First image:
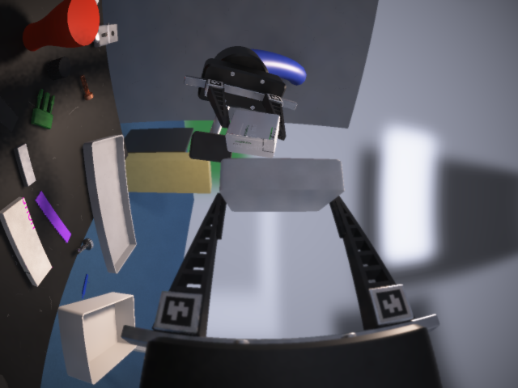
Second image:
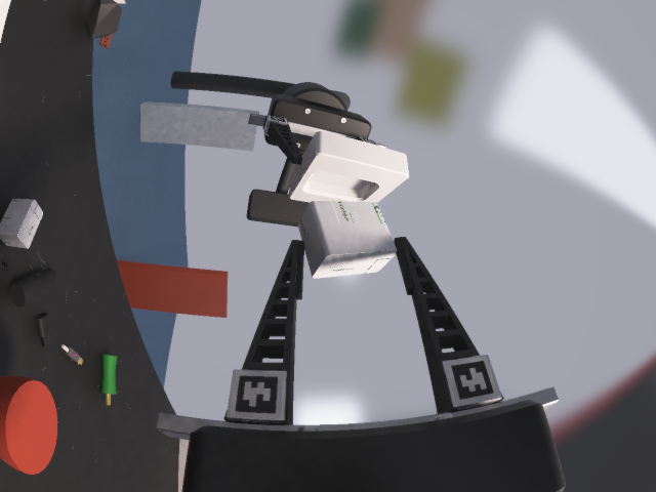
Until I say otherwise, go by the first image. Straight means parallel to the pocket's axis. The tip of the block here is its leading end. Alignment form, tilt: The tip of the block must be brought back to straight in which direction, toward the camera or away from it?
The tip must be brought back 16° away from the camera.
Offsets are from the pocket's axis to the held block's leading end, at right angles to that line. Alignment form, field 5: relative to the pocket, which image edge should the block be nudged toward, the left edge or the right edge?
Right edge
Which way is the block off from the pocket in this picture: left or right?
left
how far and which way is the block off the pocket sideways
16 mm left
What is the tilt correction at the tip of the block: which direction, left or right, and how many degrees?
Right, 11°
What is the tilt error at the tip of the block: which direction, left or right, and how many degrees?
Left, 11°
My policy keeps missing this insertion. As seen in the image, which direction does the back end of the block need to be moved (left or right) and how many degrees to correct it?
Left, 11 degrees
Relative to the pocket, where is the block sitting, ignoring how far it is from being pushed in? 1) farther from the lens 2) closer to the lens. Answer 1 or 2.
1
